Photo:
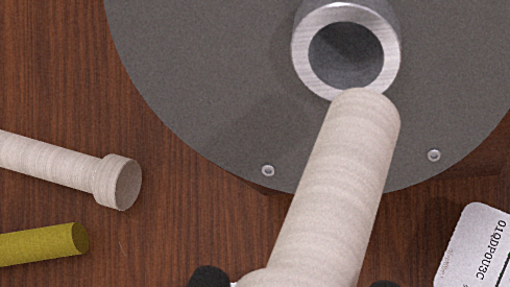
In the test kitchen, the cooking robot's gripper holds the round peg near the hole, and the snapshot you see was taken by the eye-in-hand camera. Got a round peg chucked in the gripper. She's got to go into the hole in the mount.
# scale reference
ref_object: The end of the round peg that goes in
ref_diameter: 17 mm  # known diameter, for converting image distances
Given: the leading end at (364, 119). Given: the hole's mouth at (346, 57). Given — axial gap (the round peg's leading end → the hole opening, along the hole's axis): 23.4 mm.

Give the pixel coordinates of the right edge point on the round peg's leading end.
(400, 125)
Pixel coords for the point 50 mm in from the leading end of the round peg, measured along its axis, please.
(310, 279)
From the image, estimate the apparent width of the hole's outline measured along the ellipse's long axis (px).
77 px
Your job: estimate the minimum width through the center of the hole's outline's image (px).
68 px
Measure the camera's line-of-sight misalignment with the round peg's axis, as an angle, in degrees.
38 degrees
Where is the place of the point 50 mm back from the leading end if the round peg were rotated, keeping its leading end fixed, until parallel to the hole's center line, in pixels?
(362, 280)
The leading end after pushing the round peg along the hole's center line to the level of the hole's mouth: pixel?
(365, 64)
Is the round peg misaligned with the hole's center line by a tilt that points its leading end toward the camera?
yes
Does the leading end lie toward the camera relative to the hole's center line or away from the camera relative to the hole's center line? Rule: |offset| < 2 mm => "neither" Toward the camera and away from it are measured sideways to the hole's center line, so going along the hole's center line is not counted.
neither
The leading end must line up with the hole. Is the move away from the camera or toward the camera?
toward
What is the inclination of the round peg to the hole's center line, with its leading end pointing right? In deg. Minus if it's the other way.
11
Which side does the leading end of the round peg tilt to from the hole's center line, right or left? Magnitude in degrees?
right, 11 degrees
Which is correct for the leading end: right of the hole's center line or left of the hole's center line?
right
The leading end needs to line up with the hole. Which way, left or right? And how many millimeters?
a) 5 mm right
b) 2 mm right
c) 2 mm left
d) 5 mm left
d
